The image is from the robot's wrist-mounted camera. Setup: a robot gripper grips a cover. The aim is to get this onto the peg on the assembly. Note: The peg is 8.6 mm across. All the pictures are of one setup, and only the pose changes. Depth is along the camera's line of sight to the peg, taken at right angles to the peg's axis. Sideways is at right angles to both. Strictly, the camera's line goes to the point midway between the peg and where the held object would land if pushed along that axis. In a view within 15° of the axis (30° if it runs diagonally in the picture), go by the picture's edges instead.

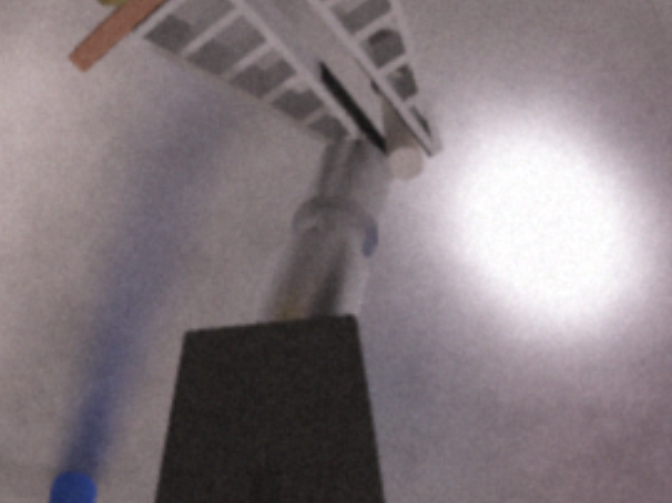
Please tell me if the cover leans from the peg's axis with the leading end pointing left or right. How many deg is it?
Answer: Right, 10°
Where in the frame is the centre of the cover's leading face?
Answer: [354, 172]
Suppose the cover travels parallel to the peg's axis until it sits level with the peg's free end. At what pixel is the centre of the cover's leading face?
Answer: [354, 166]
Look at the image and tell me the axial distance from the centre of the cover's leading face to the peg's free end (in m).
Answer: 0.0030 m

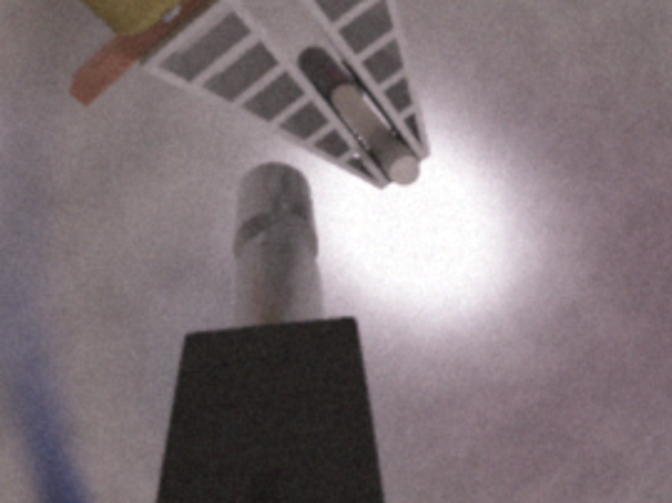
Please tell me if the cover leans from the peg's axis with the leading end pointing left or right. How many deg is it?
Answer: Right, 8°
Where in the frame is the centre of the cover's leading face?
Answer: [274, 195]
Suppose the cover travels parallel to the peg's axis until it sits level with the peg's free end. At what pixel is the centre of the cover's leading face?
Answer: [272, 190]
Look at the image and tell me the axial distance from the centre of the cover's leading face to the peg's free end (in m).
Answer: 0.0028 m

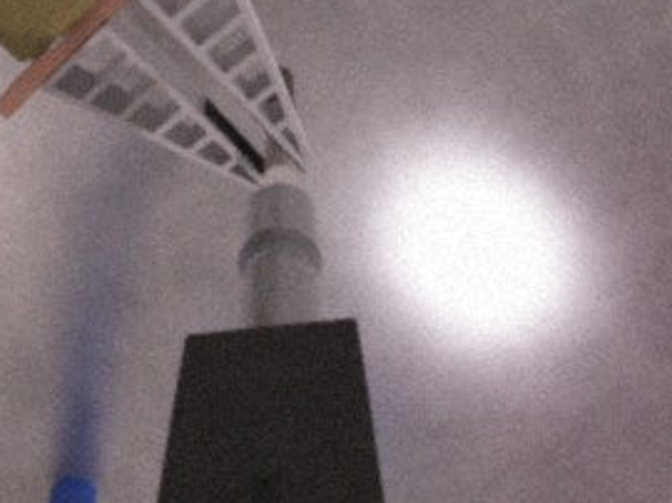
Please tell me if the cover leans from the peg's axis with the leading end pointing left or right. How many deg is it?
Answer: 0°
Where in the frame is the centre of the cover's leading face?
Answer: [279, 216]
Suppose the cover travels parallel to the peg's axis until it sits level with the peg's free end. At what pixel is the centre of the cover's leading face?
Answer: [279, 179]
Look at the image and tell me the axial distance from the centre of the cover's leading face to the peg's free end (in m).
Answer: 0.0238 m
